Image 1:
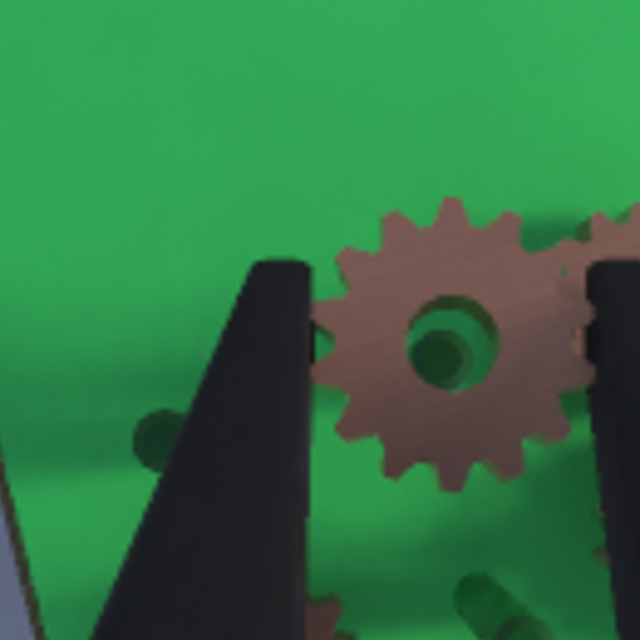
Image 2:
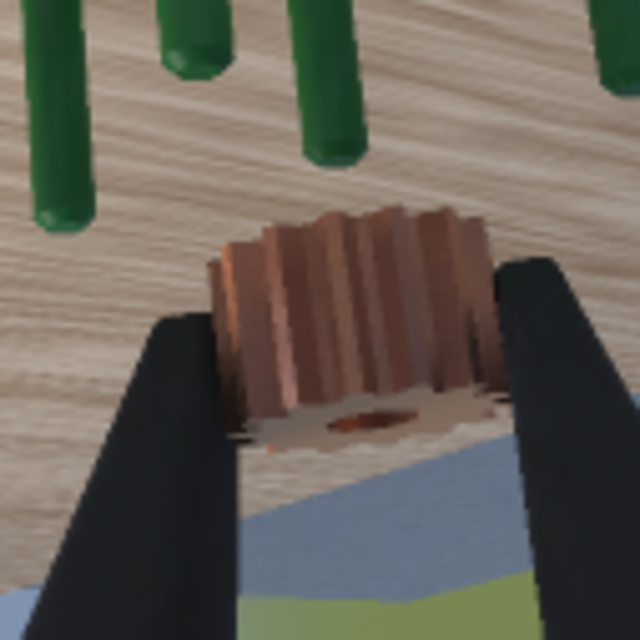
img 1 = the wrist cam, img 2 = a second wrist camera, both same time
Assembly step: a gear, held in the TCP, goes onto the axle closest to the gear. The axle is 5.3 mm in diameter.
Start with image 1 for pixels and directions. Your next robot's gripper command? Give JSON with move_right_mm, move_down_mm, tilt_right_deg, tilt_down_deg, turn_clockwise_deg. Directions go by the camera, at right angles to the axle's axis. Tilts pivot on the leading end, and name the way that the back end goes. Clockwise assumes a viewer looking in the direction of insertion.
{"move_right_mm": 0.0, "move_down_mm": 0.3, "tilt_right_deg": 1, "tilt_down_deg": 2, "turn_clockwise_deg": 0}
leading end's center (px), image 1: (447, 353)
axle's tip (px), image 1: (442, 359)
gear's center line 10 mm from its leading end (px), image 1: (451, 345)
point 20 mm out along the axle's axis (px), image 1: (456, 351)
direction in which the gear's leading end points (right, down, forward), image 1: [0.00, 0.25, 0.97]
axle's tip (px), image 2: (337, 163)
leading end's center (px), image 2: (348, 248)
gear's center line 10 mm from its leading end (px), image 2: (366, 375)
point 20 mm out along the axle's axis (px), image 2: (366, 414)
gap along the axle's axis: 7.0 mm
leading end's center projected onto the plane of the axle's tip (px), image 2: (338, 164)
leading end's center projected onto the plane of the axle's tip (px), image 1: (442, 356)
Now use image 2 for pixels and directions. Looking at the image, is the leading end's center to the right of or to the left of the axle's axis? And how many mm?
0.0 mm
